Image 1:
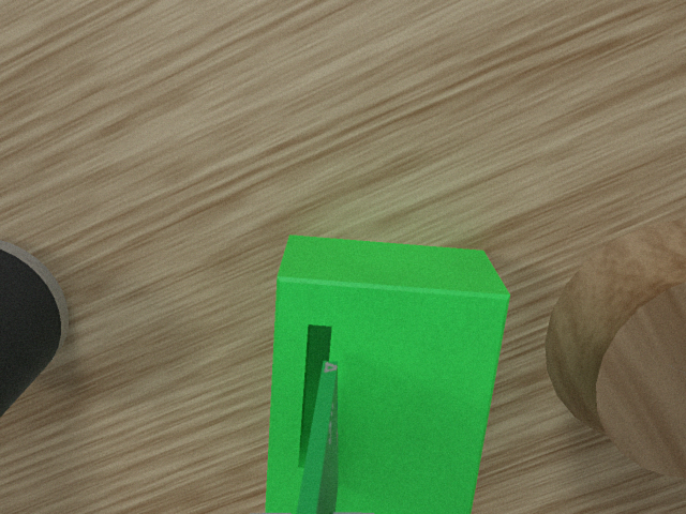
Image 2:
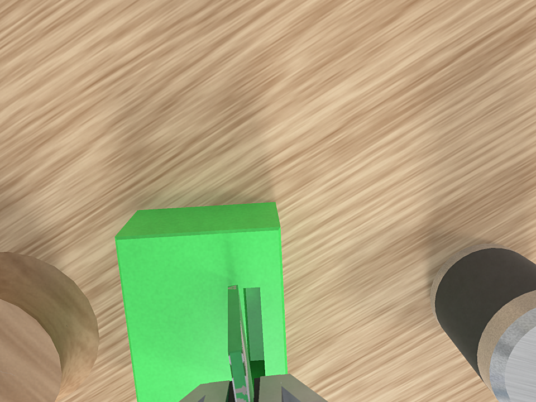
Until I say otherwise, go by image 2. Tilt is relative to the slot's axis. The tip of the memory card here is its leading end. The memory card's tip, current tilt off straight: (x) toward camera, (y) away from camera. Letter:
y
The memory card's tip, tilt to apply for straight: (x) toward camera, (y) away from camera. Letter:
x
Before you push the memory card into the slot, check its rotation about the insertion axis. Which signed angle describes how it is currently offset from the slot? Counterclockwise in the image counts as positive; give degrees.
+4°
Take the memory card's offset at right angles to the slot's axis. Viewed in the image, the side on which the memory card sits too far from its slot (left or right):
Left
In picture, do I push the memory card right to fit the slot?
Yes
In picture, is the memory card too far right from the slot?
No
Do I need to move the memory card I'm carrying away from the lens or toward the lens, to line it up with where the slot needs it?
I need to move it away from the lens.
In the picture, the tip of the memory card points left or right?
left
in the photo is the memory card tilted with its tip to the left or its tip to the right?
left
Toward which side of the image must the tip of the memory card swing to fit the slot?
Right
